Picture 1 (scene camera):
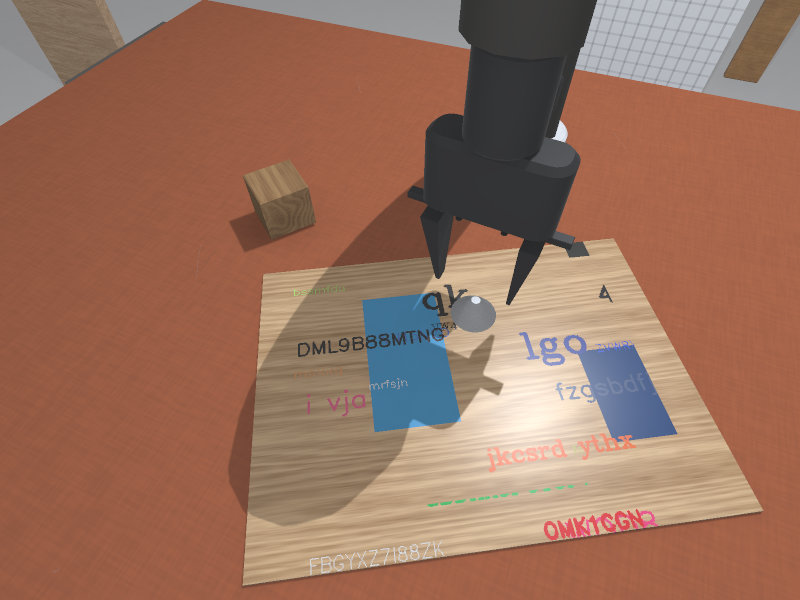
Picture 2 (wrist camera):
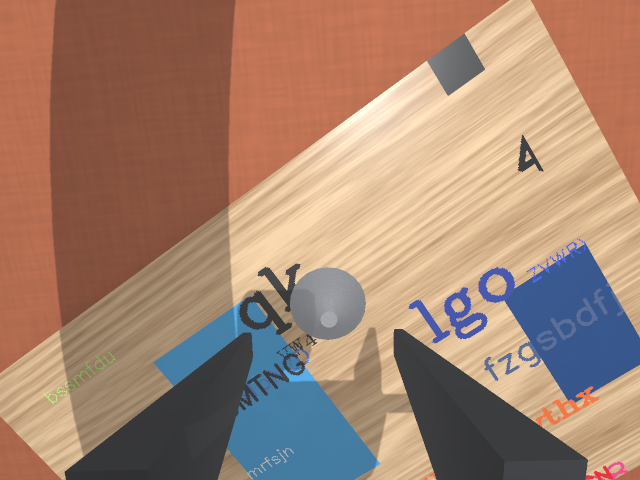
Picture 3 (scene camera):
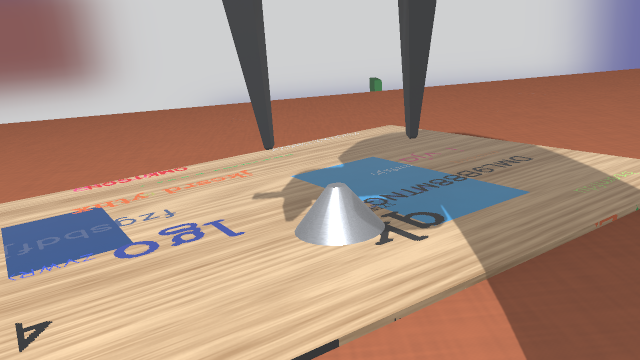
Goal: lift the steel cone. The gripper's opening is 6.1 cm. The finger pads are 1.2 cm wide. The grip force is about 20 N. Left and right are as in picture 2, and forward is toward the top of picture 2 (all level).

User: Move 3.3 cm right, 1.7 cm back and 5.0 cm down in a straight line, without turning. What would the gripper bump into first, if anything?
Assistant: The steel cone
